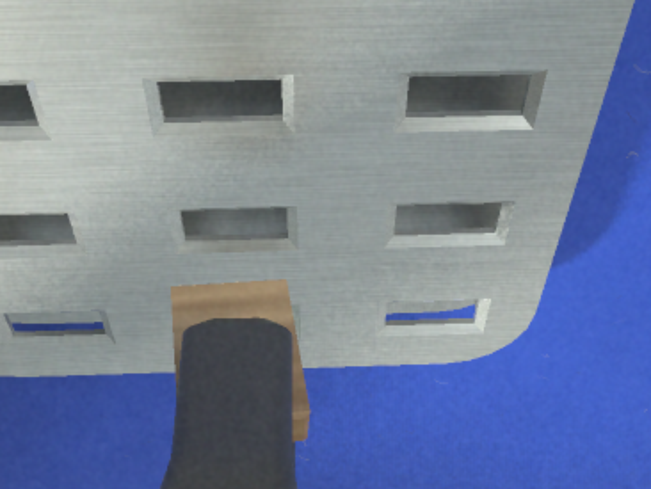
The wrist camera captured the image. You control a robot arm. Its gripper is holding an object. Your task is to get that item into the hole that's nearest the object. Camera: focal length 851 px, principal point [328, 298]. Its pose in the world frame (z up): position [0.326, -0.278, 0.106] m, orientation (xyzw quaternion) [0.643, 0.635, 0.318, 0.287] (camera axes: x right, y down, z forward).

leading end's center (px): [228, 294]
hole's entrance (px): [234, 230]
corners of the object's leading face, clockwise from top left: [175, 286], [280, 279], [279, 302], [177, 309]
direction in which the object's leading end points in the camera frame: [-0.16, -0.73, 0.66]
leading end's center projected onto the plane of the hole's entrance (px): [232, 209]

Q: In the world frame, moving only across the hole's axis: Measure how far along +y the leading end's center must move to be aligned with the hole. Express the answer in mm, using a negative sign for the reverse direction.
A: 0

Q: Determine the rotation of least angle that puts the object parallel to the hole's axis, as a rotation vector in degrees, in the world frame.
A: [7, 3, 0]

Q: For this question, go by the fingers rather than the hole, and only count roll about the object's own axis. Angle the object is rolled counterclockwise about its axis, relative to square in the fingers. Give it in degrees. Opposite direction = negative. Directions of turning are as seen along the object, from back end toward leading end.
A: -5.1

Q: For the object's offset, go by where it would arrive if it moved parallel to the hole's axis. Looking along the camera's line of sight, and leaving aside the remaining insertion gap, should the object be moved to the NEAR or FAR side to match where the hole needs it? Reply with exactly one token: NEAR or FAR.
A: FAR

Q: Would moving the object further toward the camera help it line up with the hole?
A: No

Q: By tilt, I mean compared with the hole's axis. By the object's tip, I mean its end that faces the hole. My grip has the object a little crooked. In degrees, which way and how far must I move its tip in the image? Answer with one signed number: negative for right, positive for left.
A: -6.4°

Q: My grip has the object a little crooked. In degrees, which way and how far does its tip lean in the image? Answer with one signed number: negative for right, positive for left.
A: 6.4°

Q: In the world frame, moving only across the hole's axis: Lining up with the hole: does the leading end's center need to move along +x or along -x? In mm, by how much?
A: +x, 5 mm

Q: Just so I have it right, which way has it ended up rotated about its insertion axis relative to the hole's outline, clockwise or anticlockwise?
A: Clockwise

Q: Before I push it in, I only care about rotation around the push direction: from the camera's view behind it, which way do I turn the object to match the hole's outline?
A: Counterclockwise

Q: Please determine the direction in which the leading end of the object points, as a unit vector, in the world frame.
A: [0.05, -0.12, -0.99]

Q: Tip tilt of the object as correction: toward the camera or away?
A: As correction, the tip should be tilted 3.4° toward the camera.

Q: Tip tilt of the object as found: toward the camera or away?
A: As found, the tip is tilted 3.4° away from the camera.

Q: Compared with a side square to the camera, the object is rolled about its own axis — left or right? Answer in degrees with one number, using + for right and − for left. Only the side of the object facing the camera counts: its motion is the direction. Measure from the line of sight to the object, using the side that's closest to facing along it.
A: 4.2

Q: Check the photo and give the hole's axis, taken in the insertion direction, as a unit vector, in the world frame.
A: [0.00, 0.00, -1.00]
